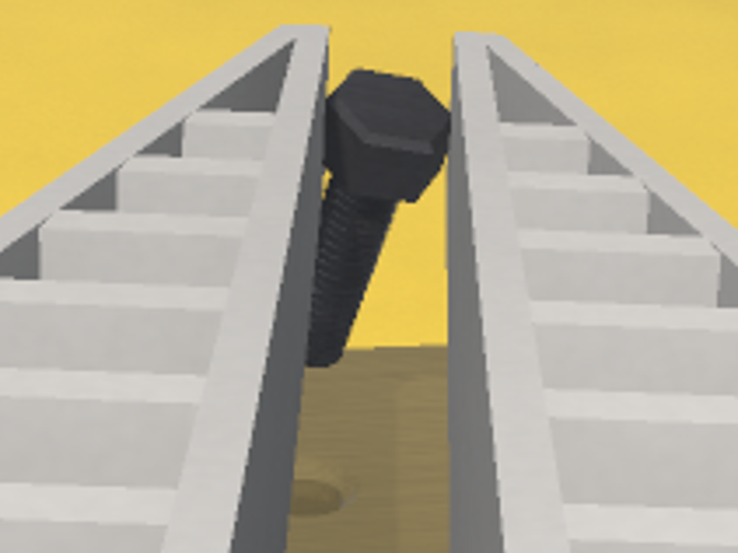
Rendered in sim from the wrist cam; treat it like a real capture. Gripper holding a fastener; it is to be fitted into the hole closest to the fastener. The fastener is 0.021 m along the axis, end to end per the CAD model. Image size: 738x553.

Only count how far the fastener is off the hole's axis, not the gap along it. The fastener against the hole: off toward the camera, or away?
away
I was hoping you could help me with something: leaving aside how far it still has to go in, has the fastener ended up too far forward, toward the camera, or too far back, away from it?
back
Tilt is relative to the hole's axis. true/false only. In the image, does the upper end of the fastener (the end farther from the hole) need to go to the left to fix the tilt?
true
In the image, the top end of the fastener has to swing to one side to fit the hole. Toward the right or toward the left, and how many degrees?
Toward the left, 14°
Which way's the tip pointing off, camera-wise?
Away from the camera.
